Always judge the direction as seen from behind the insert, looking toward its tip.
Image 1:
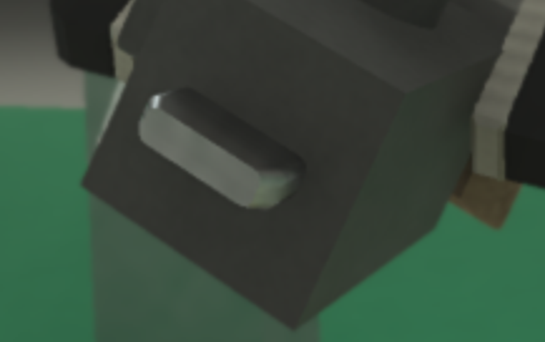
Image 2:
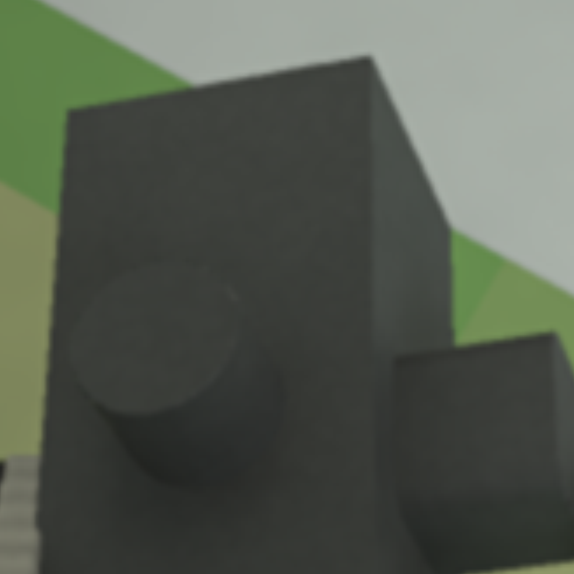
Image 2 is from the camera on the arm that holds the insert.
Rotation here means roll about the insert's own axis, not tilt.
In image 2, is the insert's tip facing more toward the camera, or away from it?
Away

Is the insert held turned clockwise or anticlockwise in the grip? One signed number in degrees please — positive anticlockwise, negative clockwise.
17
